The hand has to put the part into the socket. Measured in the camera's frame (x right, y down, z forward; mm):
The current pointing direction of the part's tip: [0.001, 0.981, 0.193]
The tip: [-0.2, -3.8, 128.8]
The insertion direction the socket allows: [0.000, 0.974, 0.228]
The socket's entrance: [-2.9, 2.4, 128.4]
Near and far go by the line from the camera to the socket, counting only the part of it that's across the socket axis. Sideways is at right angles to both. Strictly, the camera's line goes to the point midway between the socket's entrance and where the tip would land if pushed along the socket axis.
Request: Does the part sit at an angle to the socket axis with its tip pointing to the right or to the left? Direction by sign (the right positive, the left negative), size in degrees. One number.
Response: 0
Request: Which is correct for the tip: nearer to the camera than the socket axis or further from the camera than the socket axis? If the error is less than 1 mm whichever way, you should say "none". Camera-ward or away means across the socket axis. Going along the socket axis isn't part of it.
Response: Further
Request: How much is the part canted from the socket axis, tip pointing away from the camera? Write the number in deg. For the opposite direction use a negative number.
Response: -2
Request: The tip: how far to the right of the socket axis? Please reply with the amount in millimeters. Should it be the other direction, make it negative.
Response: +2.7
